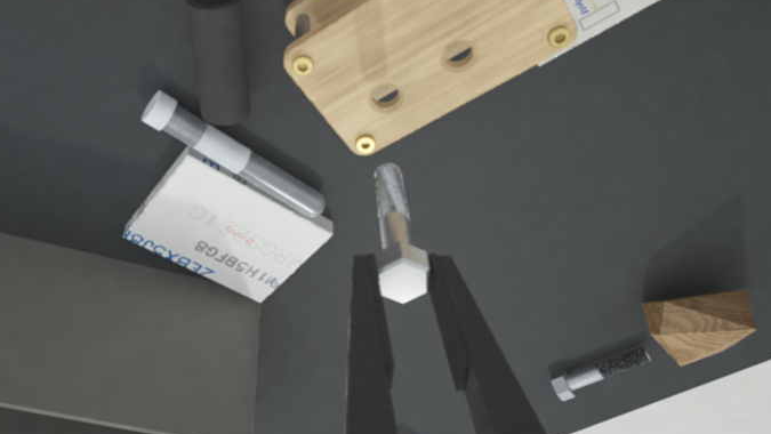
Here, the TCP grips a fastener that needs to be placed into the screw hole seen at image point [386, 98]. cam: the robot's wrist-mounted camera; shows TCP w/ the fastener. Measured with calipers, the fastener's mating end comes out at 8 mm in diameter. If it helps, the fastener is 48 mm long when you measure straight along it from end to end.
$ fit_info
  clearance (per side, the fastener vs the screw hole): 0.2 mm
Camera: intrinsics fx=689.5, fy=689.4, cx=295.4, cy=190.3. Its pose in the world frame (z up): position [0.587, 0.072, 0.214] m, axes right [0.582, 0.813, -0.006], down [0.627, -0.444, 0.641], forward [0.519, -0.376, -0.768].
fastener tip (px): (387, 174)
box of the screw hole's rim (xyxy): [372, 86, 399, 110]
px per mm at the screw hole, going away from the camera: 2.8
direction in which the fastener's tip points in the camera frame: [0.04, -0.56, 0.83]
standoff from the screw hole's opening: 22 mm
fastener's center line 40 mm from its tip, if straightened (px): (403, 274)
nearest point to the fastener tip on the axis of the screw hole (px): (393, 140)
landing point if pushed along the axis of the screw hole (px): (381, 131)
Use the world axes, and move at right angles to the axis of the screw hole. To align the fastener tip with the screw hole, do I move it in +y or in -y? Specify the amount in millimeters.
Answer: +y, 7 mm
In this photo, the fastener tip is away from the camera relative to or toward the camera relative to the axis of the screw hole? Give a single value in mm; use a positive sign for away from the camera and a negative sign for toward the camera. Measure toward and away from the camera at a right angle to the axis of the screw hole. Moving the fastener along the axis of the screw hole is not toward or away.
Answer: 12
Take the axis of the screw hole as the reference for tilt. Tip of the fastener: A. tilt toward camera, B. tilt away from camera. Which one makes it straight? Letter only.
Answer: A
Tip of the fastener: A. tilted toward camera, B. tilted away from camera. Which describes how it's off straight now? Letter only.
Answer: B
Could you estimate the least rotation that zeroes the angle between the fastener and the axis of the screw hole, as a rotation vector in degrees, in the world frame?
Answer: [2, 6, 0]
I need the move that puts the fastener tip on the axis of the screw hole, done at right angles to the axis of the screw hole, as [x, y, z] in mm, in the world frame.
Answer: [-9.6, 7.5, 0.0]
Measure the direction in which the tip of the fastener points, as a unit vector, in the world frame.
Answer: [0.10, -0.03, -0.99]
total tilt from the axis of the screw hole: 5.9°
